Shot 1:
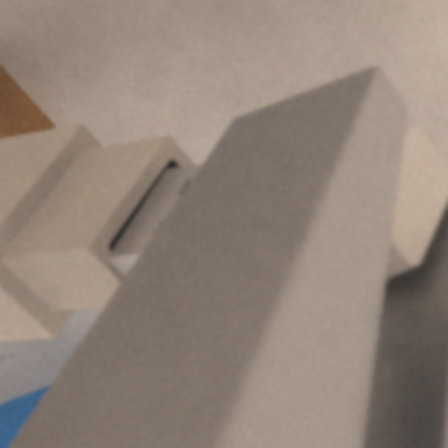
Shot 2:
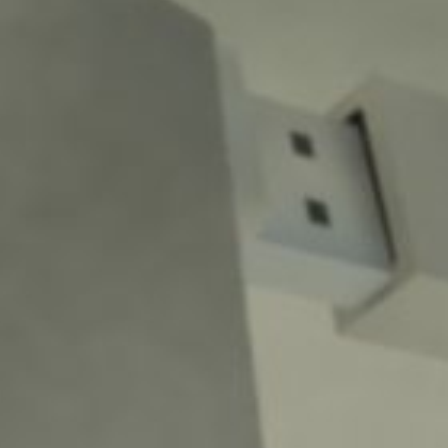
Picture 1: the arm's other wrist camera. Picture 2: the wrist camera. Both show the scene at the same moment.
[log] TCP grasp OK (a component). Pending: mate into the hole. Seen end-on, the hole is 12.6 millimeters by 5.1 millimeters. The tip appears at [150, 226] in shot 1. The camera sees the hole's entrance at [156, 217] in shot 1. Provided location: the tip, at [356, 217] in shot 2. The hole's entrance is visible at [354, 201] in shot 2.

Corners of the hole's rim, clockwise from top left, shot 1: [171, 156], [201, 190], [139, 281], [106, 247]
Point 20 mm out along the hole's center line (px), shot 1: [307, 198]
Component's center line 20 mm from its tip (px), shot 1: [302, 208]
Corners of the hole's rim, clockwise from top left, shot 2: [315, 143], [362, 103], [397, 264], [347, 303]
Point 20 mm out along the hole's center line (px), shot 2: [99, 127]
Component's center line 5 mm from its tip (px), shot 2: [297, 200]
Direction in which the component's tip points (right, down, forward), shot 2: [0.75, 0.26, 0.60]
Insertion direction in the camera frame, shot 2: [0.75, 0.26, 0.60]
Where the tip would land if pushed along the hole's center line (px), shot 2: [358, 217]
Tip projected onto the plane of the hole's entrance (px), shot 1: [149, 226]

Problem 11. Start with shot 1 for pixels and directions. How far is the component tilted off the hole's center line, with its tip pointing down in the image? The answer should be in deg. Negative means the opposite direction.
0

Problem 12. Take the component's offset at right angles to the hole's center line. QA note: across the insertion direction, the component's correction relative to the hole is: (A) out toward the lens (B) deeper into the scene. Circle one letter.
B

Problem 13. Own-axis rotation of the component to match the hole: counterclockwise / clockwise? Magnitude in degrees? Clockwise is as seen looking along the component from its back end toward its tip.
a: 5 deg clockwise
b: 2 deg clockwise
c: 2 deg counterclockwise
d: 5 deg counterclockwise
b

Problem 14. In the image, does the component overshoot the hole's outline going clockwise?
No.

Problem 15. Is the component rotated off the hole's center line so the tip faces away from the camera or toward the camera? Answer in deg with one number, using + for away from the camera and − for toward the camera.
0

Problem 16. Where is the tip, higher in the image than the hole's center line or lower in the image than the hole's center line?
Lower
